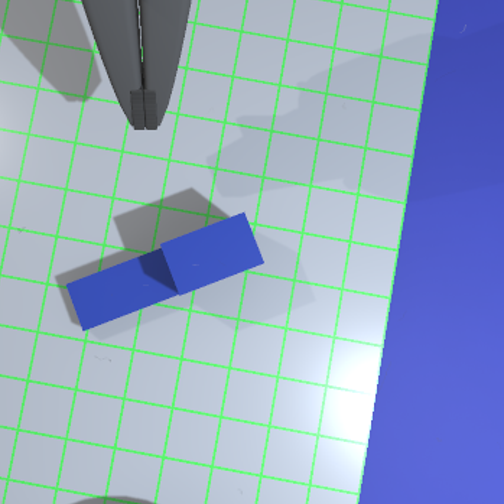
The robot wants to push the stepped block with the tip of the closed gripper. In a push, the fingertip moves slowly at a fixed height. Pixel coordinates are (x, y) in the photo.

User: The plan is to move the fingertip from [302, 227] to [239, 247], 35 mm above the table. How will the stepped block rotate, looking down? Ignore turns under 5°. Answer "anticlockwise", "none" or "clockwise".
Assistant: none
